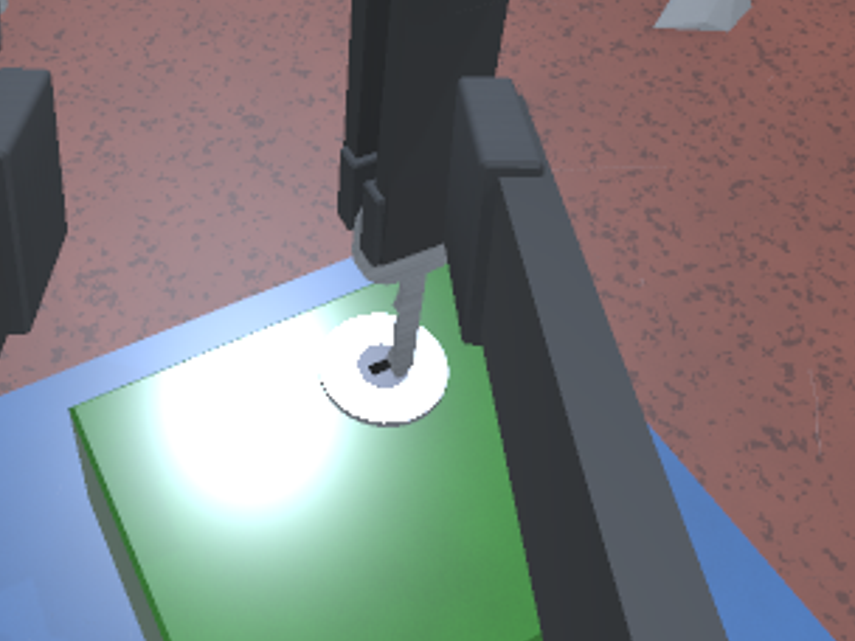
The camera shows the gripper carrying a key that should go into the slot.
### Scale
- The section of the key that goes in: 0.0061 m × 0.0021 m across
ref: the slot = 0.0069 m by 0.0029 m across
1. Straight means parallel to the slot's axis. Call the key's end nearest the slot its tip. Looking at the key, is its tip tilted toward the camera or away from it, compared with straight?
toward
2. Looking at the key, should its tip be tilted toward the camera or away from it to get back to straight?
away
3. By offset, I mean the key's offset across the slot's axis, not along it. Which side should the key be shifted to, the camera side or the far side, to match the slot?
The far side, 2.6 mm.
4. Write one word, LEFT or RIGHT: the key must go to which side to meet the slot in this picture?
LEFT
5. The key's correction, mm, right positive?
-3.5 mm
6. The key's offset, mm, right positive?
3.5 mm
